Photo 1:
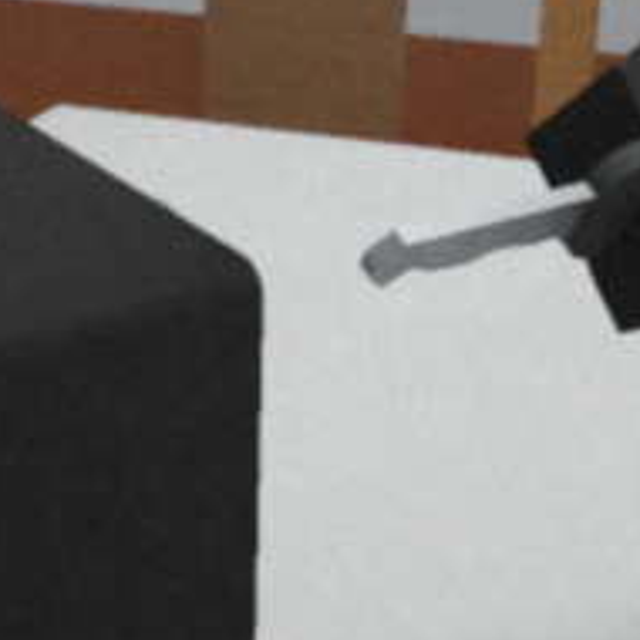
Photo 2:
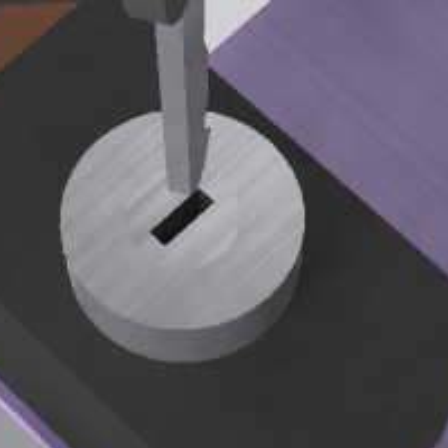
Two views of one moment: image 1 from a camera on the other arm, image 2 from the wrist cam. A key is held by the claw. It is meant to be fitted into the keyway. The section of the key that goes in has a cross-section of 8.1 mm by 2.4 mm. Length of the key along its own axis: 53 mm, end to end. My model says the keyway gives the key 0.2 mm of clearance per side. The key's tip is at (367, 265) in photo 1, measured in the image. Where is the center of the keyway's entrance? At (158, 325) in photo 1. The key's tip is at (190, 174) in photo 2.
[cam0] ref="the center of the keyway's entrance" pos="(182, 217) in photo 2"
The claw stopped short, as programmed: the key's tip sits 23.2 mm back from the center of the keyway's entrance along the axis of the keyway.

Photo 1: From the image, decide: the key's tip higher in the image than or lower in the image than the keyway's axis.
higher
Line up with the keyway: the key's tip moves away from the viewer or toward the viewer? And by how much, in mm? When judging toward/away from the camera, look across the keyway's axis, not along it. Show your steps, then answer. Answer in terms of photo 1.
Photo 1: tip at (367, 265), keyway at (158, 325)
Photo 2: tip at (190, 174), keyway at (182, 217)
Let g be the gap along the axis, d the offset away from photo 1's camera, and s the offset downward in photo 1
s ≈ -0.7 mm
In photo 1 it looks 24.3 mm out along the axis: 0.9 g - 0.44 d = 24.3
In photo 2 it looks 4.3 mm out along the axis: 0.48 g + 0.85 d + 0.2 s = 4.3
Solving: g = 23.2 mm, d = -7.9 mm
Answer: 7.9 mm away
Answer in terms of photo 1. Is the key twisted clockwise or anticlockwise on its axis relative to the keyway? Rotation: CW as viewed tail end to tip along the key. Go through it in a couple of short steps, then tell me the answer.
Across its tip, its midline runs from (361, 257) to (372, 273)
Matched to the keyway, that would run from (360, 261) to (373, 268)
So it's rolled about 30° anticlockwise
Answer: anticlockwise
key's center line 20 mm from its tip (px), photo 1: (496, 231)
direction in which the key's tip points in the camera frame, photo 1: [-0.82, 0.11, -0.57]
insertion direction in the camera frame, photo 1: [-0.82, 0.11, -0.57]
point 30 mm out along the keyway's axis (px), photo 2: (173, 70)
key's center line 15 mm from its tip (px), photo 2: (186, 91)
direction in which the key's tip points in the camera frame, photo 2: [0.01, 0.27, 0.96]
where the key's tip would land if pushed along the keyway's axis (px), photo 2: (195, 275)
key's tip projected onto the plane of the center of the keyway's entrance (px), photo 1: (190, 310)
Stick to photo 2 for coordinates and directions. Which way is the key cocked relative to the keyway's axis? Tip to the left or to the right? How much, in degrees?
0°
